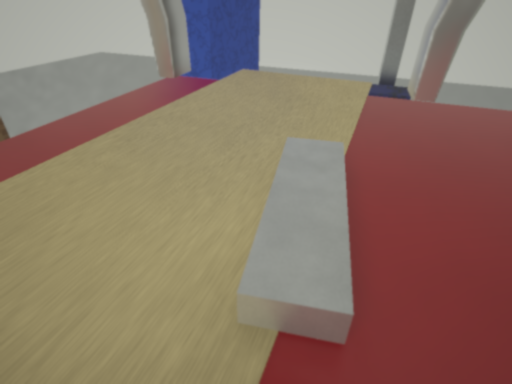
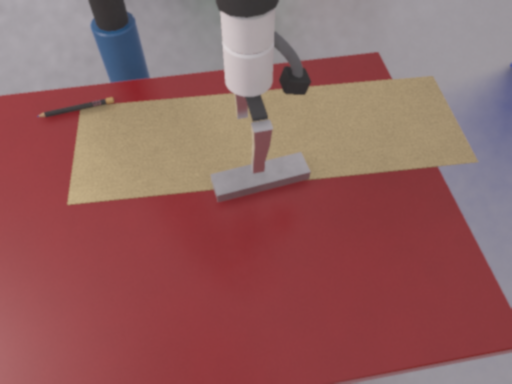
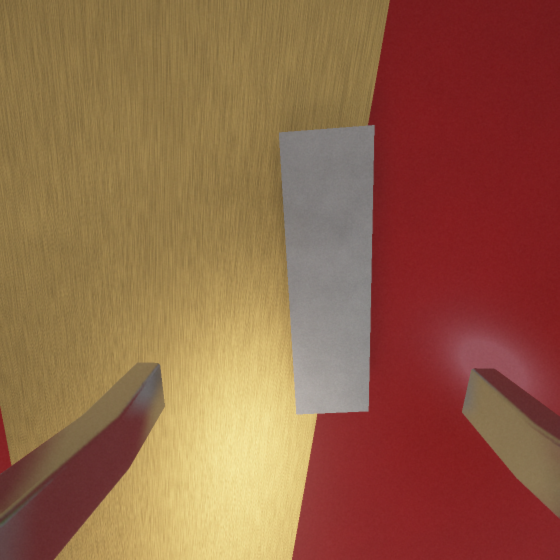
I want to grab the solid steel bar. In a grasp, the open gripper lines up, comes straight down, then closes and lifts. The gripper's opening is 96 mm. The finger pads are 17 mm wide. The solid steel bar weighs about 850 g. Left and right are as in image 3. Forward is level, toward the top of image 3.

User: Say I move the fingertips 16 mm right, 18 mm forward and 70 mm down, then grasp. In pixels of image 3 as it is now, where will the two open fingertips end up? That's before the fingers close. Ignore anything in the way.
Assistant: [242, 275] and [423, 277]

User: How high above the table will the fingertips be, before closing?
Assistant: 8 mm

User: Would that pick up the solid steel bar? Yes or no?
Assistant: Yes

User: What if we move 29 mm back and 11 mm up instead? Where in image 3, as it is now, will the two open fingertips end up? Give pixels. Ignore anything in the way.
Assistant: [158, 490] and [471, 497]

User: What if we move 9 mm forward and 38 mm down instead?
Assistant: [195, 313] and [416, 316]

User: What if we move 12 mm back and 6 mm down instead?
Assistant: [173, 406] and [450, 411]

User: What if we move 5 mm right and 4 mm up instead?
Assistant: [174, 393] and [490, 399]

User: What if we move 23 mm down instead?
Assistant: [186, 349] and [431, 353]

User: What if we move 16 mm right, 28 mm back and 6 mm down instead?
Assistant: [221, 441] and [486, 446]

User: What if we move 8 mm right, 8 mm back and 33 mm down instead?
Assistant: [213, 353] and [435, 357]
